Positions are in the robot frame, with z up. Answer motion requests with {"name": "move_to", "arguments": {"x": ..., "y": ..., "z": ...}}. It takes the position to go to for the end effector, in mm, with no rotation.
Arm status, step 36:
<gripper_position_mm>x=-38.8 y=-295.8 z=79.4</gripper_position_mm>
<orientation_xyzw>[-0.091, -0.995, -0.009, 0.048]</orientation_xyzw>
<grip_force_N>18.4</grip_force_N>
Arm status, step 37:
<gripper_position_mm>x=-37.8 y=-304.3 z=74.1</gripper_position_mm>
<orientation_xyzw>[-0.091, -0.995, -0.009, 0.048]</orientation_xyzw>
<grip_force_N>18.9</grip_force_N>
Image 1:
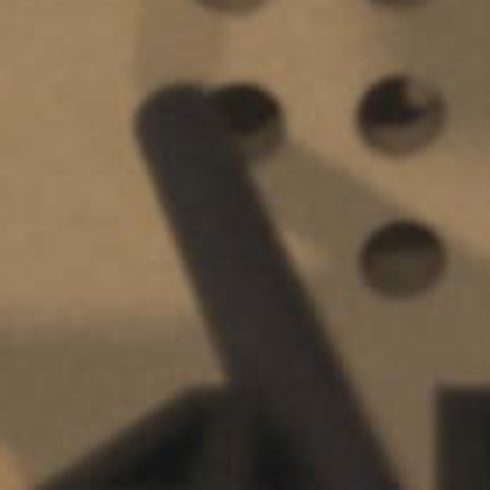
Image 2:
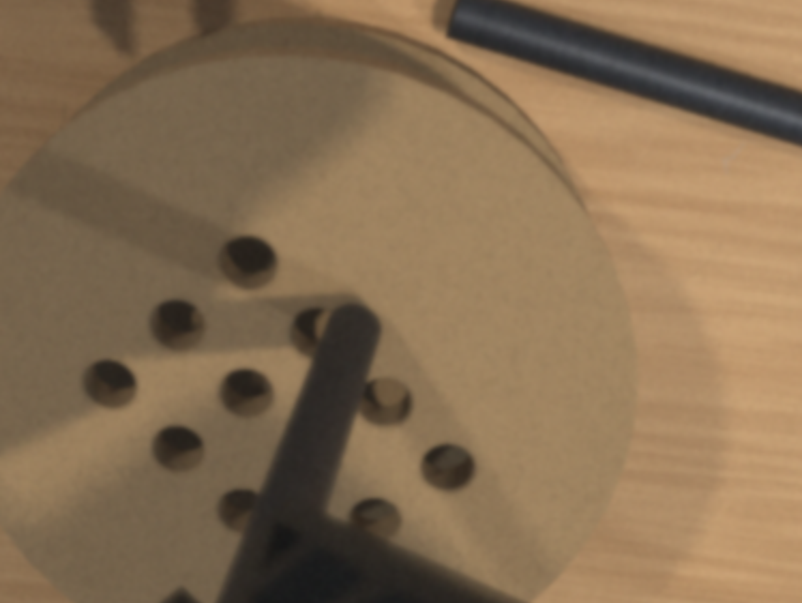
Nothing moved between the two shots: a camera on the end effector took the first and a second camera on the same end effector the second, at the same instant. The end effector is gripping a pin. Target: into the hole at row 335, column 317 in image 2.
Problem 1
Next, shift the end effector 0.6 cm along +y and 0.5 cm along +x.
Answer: {"name": "move_to", "arguments": {"x": -32.8, "y": -298.3, "z": 74.1}}

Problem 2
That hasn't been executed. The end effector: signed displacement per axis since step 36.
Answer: x=1.0 y=-8.5 z=-5.3
